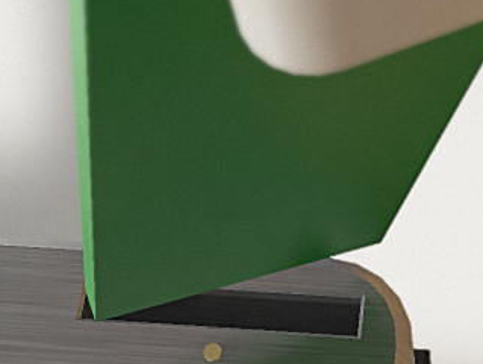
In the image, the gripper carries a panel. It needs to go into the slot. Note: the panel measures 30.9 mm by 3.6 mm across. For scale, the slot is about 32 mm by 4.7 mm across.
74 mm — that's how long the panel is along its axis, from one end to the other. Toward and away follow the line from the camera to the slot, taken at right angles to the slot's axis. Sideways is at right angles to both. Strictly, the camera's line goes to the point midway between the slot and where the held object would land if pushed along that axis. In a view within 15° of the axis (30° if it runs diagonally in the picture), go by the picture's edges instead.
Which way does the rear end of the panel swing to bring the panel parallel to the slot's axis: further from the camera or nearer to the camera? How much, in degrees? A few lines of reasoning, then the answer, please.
Tip at (239,265)
30 mm back along its center line: (278,127)
If it were straight, that would be at (172,114)
The difference has a component of 47.3 px nearer to the camera
At about 10.85 px/mm, that's 47.3 / 10.85 = 4.4 mm
Its rear end leans asin(4.4 / 30) = 8° that way, so its tip points further from the camera
Answer: 8° further
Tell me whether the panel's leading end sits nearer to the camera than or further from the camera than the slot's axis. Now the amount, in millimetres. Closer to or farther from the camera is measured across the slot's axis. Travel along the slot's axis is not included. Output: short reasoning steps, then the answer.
Tip at (239,265), slot at (220,306)
Gap along the axis ≈ 12.2 mm
Pushed straight in, it lands at (258,308)
Its miss has a component of 17.9 px nearer to the camera
Scale that way ≈ 8.02 px/mm
Offset = 17.9 / 8.02 = 2.2 mm
Answer: 2.2 mm nearer
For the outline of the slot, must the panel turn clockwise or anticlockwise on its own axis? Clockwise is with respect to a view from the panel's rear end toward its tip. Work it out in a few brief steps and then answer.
Across its tip, its midline runs from (90,306) to (374,229)
Matched to the slot, that would run from (87,239) to (383,290)
So it's rolled about 27° anticlockwise
Answer: clockwise
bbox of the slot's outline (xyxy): [79, 279, 361, 335]
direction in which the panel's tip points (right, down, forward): [-0.25, 0.35, 0.90]
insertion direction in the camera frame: [0.03, 0.39, 0.92]
